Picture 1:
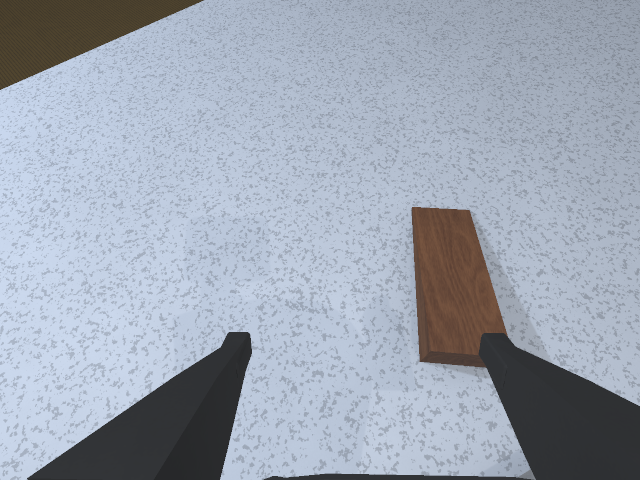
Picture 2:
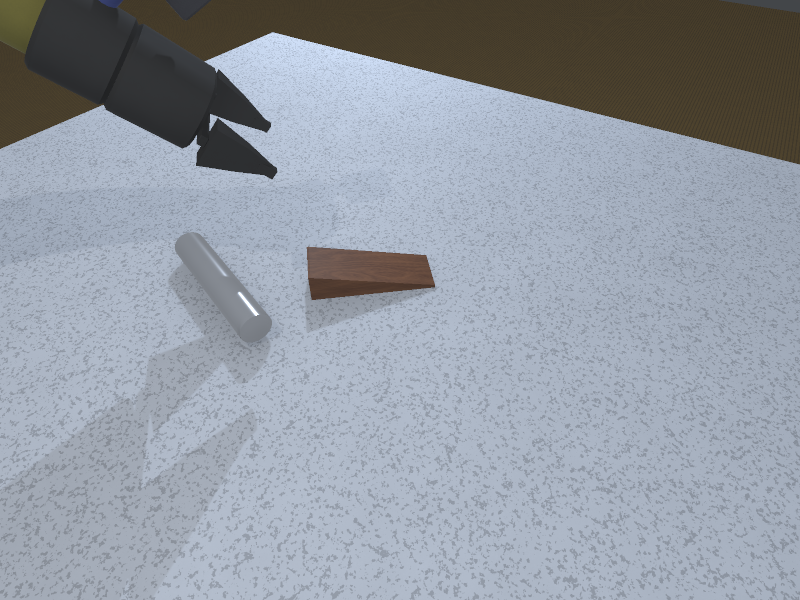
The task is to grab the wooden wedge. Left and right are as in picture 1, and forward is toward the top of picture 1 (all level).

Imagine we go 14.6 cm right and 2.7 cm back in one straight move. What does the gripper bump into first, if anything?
Nothing
